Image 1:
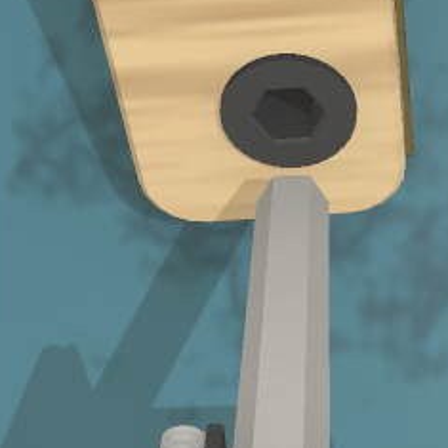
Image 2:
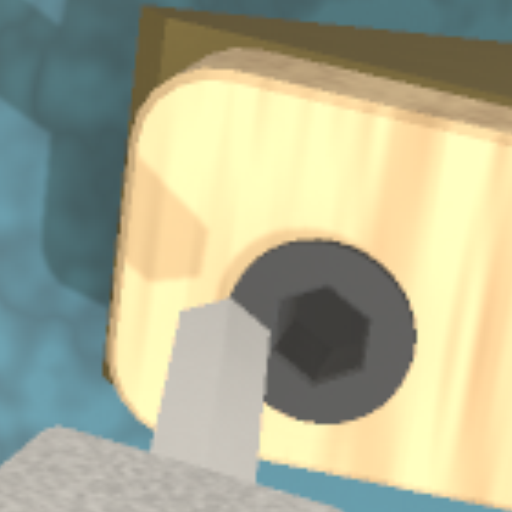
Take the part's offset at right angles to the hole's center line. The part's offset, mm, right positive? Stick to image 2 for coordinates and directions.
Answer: -7 mm

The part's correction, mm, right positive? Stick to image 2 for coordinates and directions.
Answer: 7 mm

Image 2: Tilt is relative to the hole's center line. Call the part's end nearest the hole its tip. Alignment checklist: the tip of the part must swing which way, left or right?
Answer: right

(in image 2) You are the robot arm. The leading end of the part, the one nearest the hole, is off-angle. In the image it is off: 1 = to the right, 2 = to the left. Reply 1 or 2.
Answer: 2

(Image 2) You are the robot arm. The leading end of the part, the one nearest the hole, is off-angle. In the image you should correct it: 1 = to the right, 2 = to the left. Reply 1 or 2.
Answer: 1

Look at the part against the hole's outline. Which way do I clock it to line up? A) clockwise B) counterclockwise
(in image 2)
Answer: B

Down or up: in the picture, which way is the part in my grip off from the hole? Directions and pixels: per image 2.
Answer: up

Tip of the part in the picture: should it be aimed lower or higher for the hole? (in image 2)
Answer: lower
